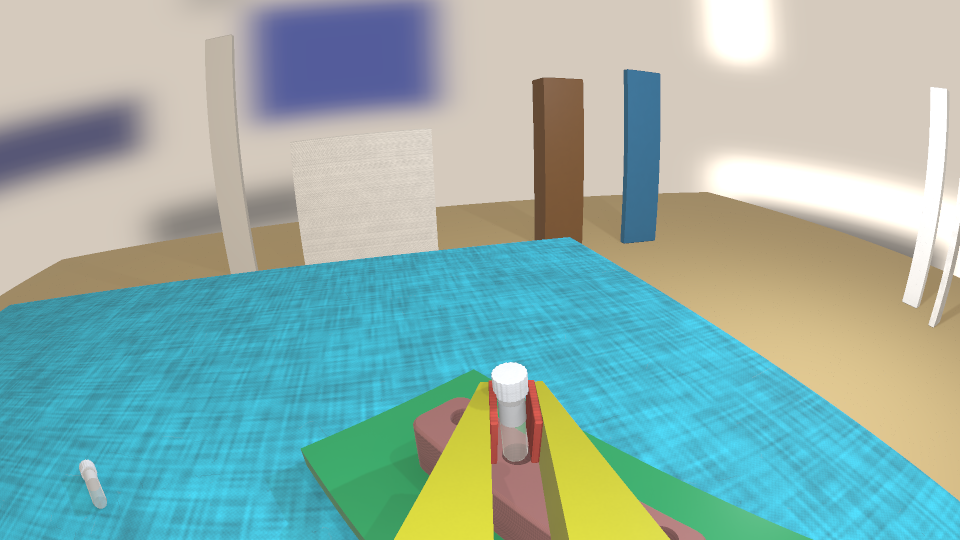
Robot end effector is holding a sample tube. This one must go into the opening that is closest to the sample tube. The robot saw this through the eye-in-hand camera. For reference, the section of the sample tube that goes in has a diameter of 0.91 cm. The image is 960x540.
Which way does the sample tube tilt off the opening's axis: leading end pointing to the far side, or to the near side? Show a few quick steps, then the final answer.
Leading end at [515, 453]
30 mm back along its center line: [511, 394]
If it were straight, that would be at [516, 388]
The difference has a component of 5.0 px to the near side
At about 1.77 px/mm, that's 5.0 / 1.77 = 2.8 mm
Its rear end leans asin(2.8 / 30) = 5° that way, so its leading end points to the far side
Answer: far side
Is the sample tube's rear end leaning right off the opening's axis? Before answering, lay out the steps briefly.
Leading end at [515, 453]
30 mm back along its center line: [511, 394]
If it were straight, that would be at [516, 388]
The difference has a component of 5.5 px left
At about 3.06 px/mm, that's 5.5 / 3.06 = 1.8 mm
Its rear end leans asin(1.8 / 30) = 3° that way, so its leading end points right
Answer: no
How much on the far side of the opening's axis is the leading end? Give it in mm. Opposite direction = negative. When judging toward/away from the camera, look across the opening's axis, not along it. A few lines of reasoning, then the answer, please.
Leading end at [515, 453], opening at [517, 453]
Gap along the axis ≈ 10.0 mm
Pushed straight in, it lands at [515, 471]
Its miss has a component of 17.5 px to the near side
Scale that way ≈ 1.77 px/mm
Offset = 17.5 / 1.77 = 9.9 mm
Answer: -9.9
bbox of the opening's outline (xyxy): [501, 443, 533, 464]
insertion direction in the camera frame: [0.03, 0.94, 0.33]
